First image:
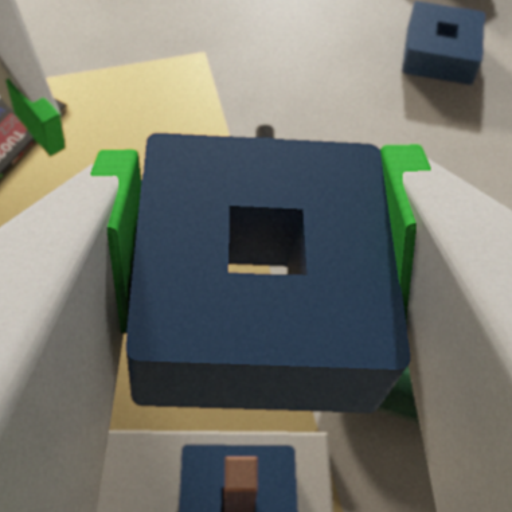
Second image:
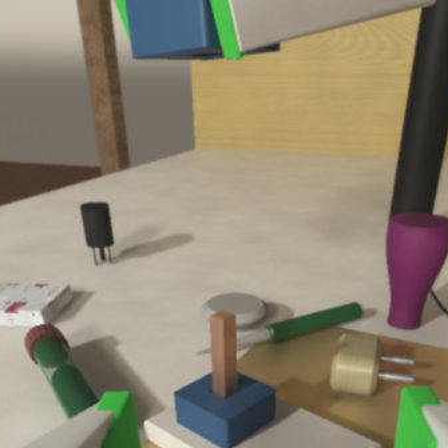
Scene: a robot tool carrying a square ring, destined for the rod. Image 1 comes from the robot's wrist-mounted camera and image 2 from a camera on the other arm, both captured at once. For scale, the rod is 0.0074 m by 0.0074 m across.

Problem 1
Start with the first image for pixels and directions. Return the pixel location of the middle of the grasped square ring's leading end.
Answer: (254, 295)

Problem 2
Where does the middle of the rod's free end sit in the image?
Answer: (241, 473)

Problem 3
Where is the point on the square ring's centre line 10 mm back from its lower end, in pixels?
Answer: (262, 260)

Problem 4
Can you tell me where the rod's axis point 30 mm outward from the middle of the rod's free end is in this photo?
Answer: (244, 434)

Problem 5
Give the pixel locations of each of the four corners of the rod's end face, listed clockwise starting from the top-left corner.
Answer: (227, 458), (254, 458), (255, 487), (227, 487)

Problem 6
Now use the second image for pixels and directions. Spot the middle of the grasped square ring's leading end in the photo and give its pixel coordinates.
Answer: (206, 54)

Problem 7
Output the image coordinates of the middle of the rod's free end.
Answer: (222, 314)

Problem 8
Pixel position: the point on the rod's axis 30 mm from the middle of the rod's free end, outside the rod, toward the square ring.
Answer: (220, 237)

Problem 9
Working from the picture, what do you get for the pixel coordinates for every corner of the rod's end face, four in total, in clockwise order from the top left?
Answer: (211, 315), (222, 310), (234, 314), (223, 319)

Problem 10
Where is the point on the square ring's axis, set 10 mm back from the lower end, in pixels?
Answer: (203, 12)

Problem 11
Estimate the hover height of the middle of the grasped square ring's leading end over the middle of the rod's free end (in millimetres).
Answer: 84.1

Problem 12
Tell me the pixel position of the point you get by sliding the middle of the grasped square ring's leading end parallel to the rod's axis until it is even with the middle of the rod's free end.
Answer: (216, 317)

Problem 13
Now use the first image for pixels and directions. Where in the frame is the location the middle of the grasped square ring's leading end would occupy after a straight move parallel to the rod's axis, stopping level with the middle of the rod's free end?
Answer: (241, 457)

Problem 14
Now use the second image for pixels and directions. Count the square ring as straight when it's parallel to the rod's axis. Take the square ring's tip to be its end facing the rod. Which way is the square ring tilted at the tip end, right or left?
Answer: Right

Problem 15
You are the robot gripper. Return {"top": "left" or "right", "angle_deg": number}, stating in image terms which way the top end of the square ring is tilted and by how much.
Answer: {"top": "left", "angle_deg": 3}

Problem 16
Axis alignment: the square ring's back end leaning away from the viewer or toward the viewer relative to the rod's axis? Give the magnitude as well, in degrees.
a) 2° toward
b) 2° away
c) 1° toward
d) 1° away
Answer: b

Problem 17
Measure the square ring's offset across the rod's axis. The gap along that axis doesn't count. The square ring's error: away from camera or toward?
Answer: Toward the camera.
